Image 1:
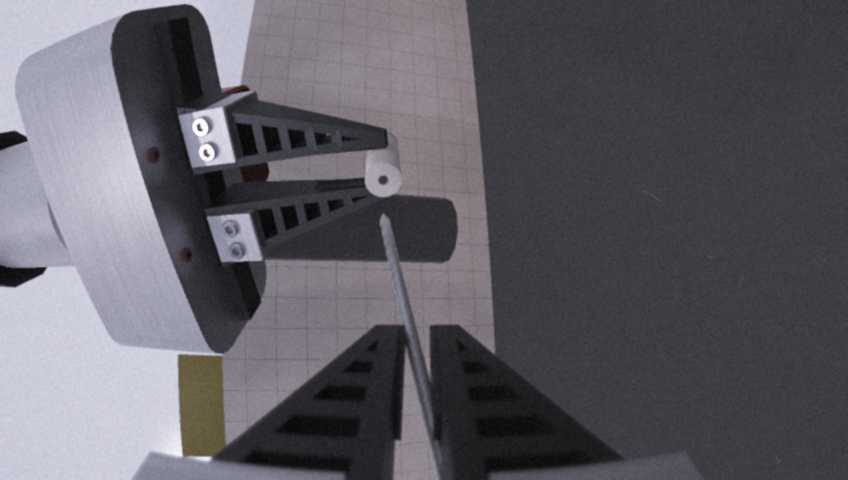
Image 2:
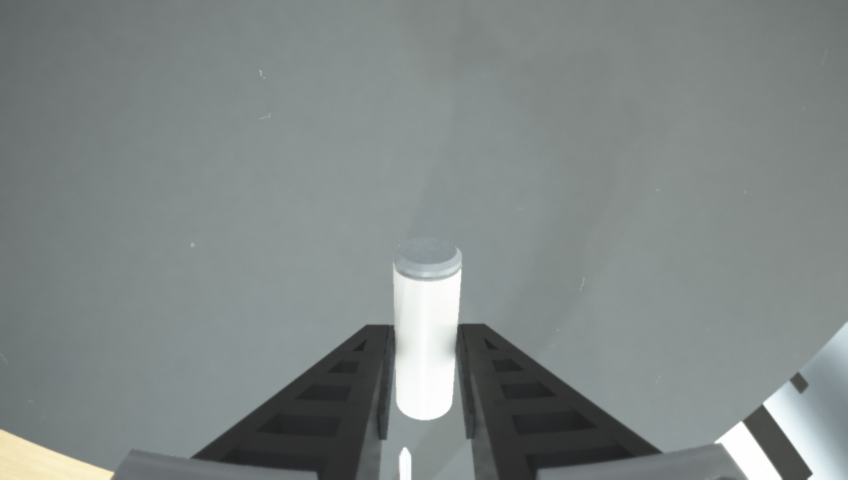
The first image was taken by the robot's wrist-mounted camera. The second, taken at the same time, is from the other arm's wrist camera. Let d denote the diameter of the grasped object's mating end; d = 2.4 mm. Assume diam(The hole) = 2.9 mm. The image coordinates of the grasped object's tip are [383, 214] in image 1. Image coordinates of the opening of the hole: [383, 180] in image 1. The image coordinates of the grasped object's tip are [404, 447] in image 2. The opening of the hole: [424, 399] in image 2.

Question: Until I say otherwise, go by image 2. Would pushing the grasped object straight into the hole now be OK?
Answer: Not yet. Tilt the grasped object's back end 5° toward the camera, pivoting on its tip. Shift the grasped object 4 mm right and 1 mm away from the camera. Then slide it straight in.
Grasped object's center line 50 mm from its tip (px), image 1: [414, 351]
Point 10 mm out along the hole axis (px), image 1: [383, 195]
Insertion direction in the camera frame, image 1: [-0.08, -0.49, 0.87]
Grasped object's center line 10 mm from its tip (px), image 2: [405, 471]
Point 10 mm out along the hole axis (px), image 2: [423, 433]
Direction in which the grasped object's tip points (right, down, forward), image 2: [0.02, -0.85, -0.53]
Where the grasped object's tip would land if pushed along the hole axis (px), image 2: [404, 401]
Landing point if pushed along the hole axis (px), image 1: [382, 192]
